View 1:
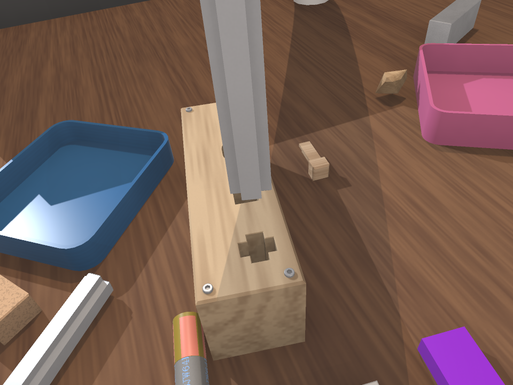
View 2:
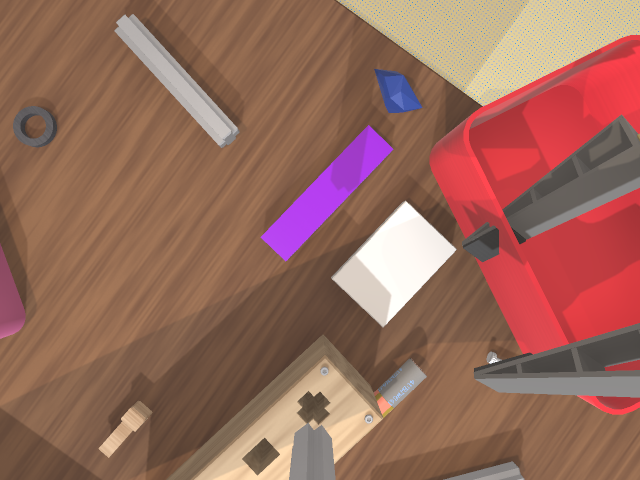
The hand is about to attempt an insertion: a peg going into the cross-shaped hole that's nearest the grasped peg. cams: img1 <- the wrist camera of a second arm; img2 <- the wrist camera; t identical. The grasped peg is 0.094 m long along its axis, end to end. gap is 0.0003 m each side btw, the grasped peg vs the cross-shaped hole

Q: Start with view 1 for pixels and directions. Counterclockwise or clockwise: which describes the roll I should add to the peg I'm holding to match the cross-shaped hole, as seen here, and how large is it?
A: Counterclockwise, 6°.
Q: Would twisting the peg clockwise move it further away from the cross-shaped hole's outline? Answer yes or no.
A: Yes
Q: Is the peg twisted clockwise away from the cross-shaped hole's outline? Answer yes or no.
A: Yes
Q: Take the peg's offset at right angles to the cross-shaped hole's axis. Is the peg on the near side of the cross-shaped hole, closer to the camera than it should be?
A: No
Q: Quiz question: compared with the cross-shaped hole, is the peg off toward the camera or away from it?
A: Away from it
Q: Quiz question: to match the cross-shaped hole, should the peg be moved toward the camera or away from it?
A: Toward it
